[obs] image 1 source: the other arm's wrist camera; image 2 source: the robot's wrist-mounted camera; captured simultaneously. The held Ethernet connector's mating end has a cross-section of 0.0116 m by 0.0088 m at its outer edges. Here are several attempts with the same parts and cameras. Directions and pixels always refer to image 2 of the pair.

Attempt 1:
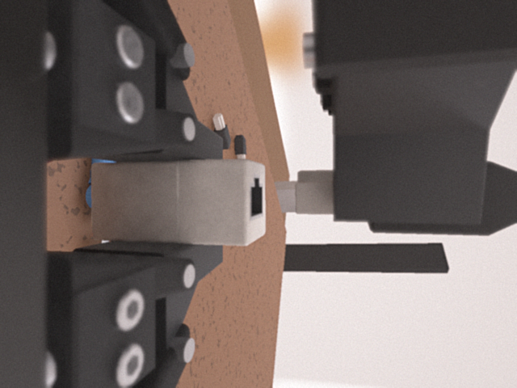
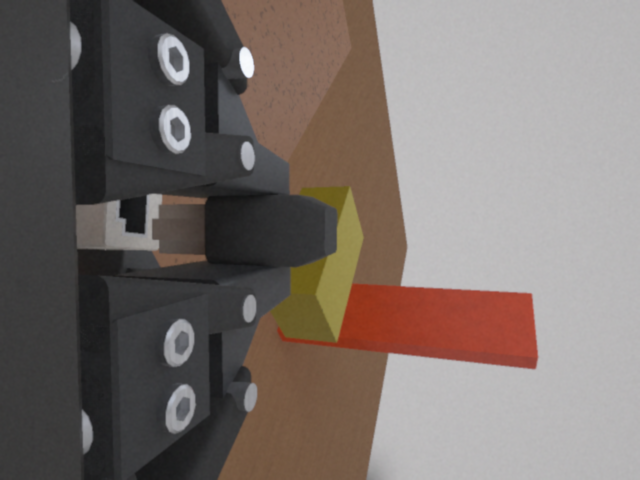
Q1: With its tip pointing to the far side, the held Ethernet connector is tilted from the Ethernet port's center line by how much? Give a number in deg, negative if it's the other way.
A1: 0
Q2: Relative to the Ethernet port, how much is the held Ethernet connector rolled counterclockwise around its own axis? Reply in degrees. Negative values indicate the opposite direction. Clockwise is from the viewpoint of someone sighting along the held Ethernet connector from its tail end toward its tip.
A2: +6
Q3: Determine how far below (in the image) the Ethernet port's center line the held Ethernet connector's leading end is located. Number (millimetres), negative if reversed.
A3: +4.8
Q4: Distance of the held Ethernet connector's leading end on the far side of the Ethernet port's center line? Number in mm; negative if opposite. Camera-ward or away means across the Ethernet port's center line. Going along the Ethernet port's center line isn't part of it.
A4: -2.1
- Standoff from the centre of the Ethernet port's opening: 11.0 mm

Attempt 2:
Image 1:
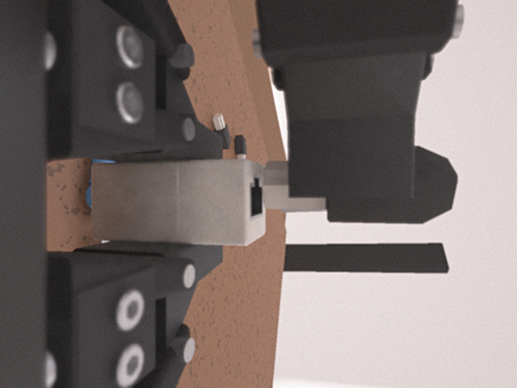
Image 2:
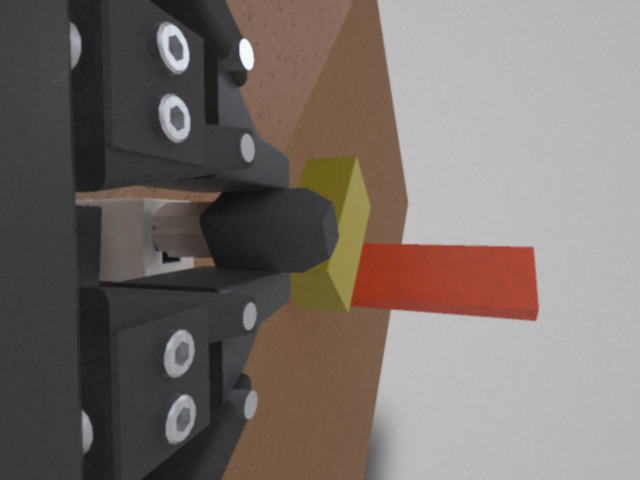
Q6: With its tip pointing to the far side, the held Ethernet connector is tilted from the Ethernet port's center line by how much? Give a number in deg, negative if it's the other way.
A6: 0
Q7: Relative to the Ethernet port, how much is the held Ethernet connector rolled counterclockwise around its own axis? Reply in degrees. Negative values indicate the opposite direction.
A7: +31
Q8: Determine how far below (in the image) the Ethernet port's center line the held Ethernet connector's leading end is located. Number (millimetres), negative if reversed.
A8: -2.4
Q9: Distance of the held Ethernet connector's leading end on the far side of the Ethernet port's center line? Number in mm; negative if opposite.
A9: -4.0
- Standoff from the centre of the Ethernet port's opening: 2.1 mm

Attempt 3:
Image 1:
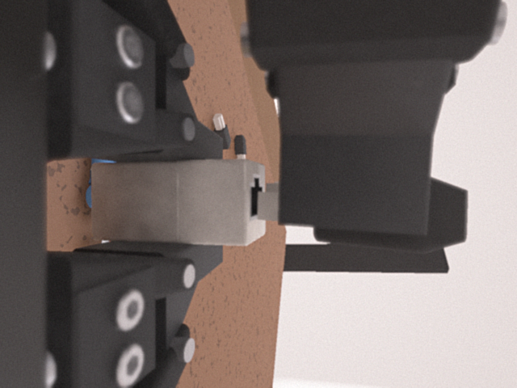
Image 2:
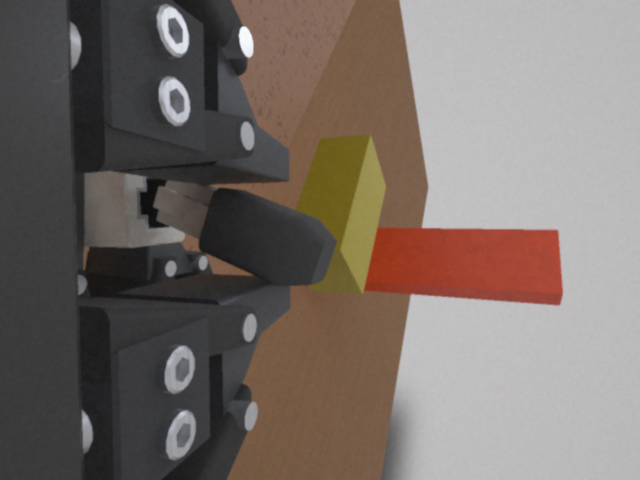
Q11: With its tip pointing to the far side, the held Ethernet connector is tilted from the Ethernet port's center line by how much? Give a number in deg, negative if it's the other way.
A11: 0
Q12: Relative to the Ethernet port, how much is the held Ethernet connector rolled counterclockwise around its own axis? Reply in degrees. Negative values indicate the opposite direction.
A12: -2
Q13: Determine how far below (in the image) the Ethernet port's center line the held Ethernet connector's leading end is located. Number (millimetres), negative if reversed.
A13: -1.3
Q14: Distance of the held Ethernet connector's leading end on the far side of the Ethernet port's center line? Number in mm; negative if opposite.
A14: +1.2
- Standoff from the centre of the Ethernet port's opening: 3.1 mm

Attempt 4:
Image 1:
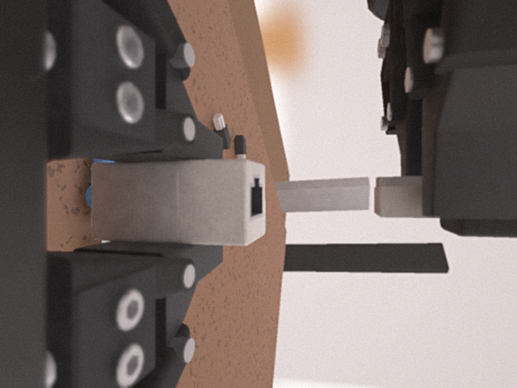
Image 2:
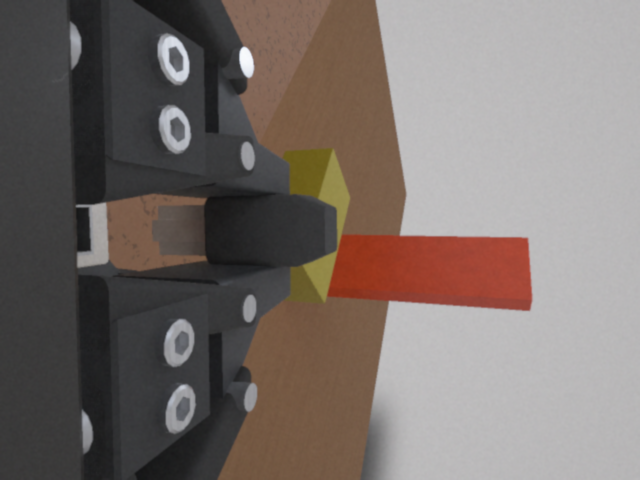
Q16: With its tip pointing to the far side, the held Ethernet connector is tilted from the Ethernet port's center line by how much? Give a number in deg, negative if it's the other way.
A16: 0
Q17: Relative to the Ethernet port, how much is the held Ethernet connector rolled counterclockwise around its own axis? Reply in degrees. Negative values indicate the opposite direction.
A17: 0
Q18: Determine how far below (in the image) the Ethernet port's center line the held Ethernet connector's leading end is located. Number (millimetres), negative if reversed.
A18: 0.0
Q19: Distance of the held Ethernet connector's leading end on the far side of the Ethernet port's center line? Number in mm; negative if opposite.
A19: -0.1
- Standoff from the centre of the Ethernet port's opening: 28.2 mm

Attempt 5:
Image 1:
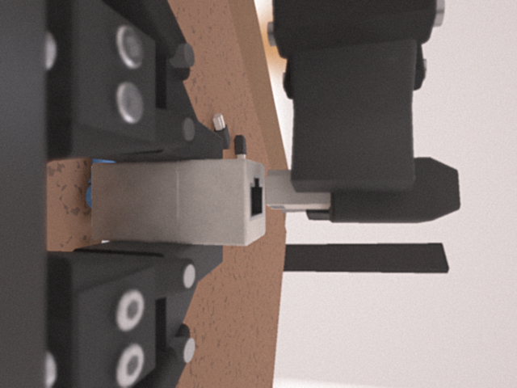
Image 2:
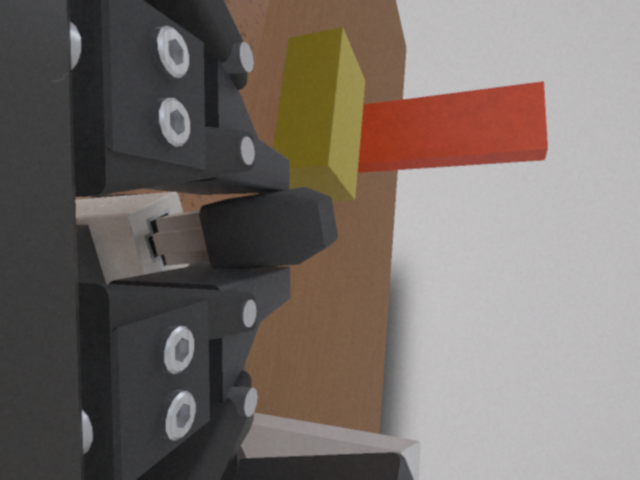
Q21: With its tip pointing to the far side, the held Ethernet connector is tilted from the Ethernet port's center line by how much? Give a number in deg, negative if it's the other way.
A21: +2
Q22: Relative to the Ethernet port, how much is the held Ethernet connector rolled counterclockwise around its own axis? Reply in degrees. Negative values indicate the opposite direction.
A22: -9
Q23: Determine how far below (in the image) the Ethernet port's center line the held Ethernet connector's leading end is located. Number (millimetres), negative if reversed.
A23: 0.0
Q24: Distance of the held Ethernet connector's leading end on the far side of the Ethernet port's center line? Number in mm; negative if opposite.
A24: -1.9
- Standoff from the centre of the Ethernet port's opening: 2.9 mm

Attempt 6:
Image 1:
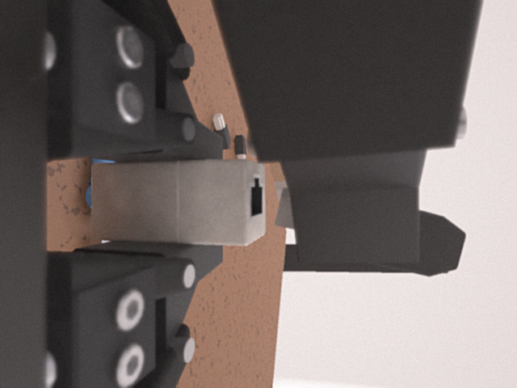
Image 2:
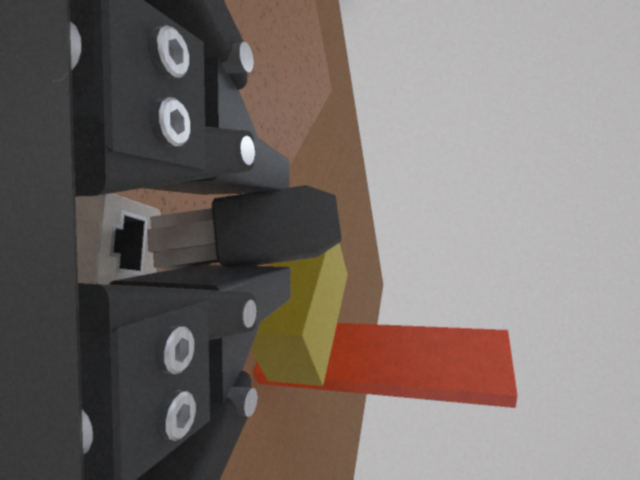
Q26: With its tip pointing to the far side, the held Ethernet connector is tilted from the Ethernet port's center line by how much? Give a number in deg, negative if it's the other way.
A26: -14
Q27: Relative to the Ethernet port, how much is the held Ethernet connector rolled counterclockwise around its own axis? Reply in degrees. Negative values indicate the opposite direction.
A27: +2
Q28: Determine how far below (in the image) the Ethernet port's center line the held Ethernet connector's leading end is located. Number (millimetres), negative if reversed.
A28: +0.2
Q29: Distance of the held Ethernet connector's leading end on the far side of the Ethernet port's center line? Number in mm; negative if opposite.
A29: +1.9
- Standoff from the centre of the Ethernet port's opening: 5.3 mm
